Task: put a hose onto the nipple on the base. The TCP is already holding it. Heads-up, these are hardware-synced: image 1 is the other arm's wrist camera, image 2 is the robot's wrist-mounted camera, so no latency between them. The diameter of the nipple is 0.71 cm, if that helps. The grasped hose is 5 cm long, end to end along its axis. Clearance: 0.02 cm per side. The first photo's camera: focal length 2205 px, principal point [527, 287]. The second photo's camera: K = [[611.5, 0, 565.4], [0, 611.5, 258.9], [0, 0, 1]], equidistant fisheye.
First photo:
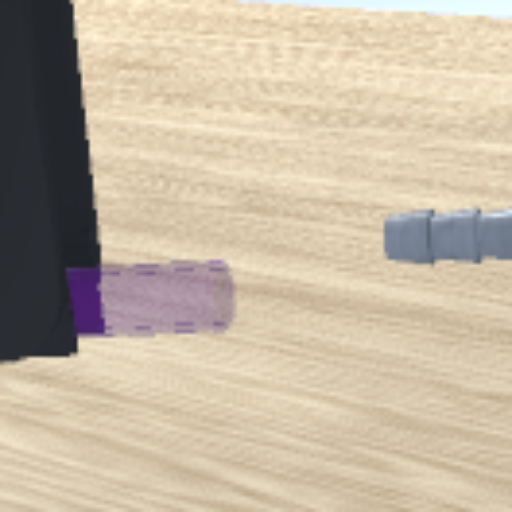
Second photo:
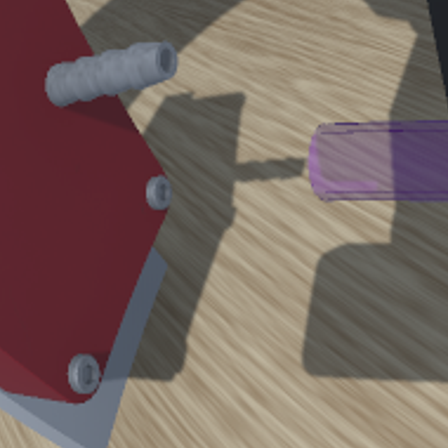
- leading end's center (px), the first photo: [224, 295]
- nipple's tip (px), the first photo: [388, 238]
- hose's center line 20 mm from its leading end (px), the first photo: [85, 302]
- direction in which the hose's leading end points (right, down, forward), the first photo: [0.98, -0.05, -0.19]
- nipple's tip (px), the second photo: [167, 60]
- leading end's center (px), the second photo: [322, 162]
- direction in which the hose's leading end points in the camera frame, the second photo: [-1.00, -0.02, 0.01]
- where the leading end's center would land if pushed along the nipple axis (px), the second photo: [160, 176]
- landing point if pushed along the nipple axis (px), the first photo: [414, 290]

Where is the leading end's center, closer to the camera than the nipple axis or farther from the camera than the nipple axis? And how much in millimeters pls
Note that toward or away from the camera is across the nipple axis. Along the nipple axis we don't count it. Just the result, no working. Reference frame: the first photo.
farther, 15.3 mm

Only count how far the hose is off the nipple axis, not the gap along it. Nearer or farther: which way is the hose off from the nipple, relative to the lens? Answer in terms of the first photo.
Farther
